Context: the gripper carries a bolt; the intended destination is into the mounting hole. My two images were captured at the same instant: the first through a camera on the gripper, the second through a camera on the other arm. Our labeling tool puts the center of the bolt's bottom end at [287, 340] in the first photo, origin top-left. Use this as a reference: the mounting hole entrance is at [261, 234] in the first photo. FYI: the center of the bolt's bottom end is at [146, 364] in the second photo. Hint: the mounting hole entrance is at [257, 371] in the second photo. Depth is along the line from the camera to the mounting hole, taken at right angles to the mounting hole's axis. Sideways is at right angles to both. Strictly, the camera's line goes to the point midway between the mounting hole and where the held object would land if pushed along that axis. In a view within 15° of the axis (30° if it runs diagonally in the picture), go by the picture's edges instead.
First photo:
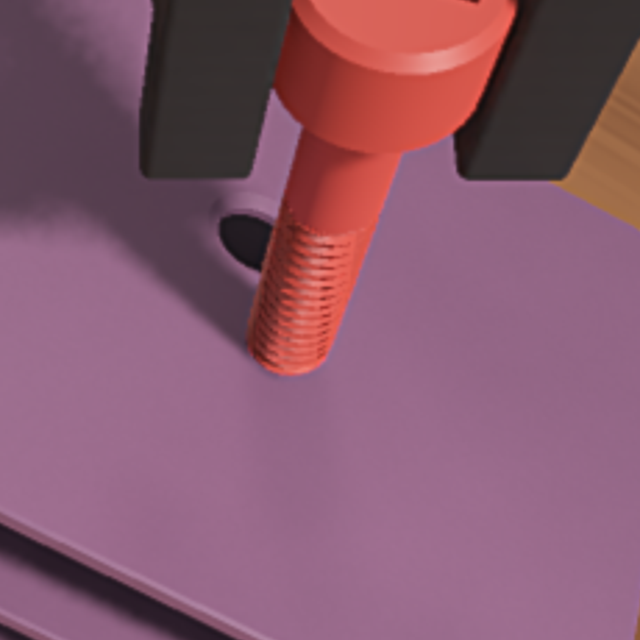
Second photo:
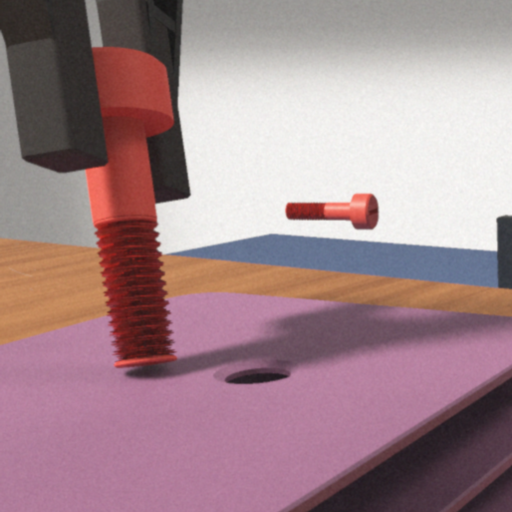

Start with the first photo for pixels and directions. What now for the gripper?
Tilt the bolt's tail end 10.2° right and 14.8° away from the camera, pivoting on its bottom. Move the bolt 9.0 mm left and 15.4 mm away from the camera. Then guide it straight in.
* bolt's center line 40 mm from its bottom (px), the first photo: [379, 52]
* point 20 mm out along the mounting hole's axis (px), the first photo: [343, 89]
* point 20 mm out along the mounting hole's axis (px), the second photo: [245, 247]
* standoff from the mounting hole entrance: 1.5 mm
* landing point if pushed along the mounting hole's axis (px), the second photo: [147, 373]
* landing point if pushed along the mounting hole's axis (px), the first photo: [281, 349]
